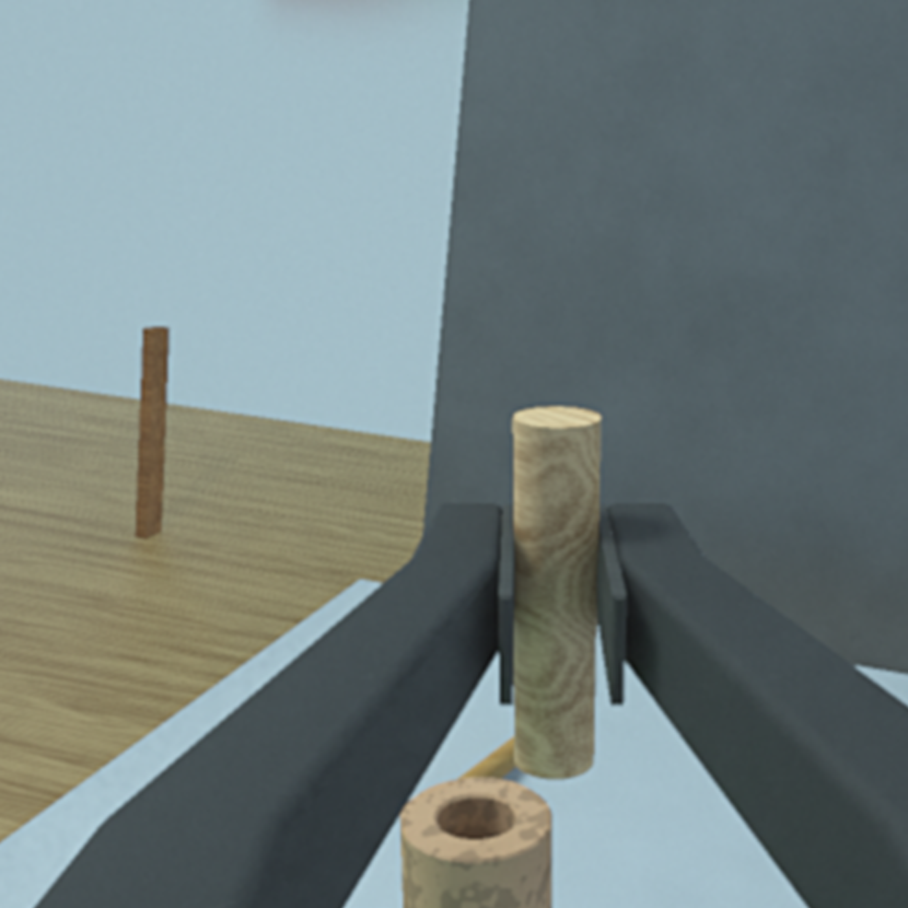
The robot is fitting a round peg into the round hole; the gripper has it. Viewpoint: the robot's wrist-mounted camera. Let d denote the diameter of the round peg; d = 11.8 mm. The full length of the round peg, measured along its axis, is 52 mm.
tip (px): (554, 759)
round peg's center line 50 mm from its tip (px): (557, 429)
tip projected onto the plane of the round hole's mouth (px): (553, 826)
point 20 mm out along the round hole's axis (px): (475, 695)
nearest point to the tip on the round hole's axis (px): (475, 749)
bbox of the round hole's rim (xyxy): [437, 794, 516, 838]
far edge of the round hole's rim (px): (477, 794)
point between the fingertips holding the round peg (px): (554, 549)
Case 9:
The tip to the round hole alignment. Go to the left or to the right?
left
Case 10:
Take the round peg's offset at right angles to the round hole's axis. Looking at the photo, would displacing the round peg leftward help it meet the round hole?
Yes
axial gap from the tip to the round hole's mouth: 11.2 mm
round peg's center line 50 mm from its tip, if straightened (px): (557, 429)
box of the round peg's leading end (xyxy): [514, 739, 594, 779]
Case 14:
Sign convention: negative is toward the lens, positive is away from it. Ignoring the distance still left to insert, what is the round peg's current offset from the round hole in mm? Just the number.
-2.9
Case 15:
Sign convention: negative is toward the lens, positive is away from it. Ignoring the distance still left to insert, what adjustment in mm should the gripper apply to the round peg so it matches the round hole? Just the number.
2.9
